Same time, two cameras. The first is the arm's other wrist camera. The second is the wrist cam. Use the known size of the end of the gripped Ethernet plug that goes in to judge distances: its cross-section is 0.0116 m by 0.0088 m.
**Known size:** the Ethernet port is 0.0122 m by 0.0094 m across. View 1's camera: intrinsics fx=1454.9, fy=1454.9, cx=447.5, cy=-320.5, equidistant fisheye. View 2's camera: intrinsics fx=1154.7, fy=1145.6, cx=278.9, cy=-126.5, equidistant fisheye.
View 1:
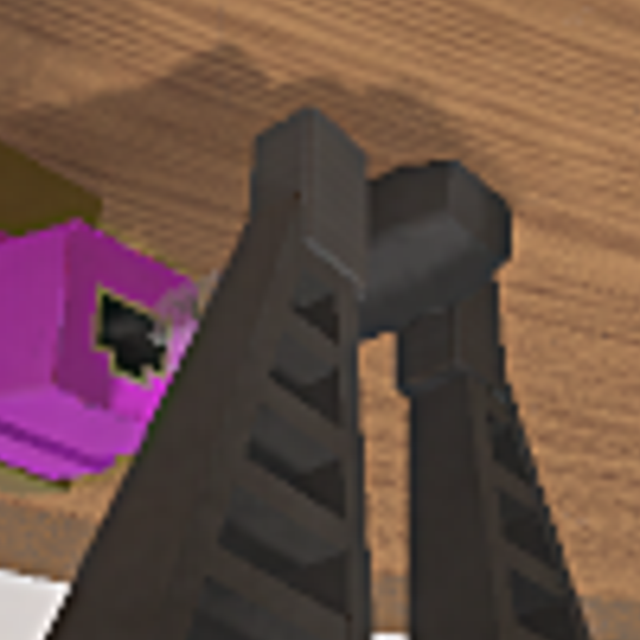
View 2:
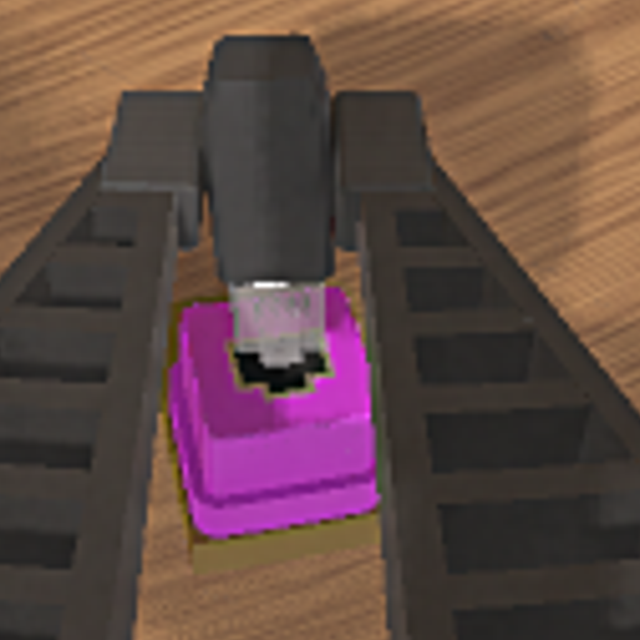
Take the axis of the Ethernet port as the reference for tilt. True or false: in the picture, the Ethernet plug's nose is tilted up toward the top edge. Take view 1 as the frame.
False
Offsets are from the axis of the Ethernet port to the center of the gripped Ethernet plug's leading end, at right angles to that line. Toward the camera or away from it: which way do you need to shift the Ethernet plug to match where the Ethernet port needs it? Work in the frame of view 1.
Away
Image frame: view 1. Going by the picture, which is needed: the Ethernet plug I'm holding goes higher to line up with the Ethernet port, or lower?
higher
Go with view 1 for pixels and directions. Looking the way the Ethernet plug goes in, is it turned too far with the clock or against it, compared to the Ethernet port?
With it
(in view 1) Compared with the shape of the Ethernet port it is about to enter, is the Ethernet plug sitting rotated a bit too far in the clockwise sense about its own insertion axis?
Yes
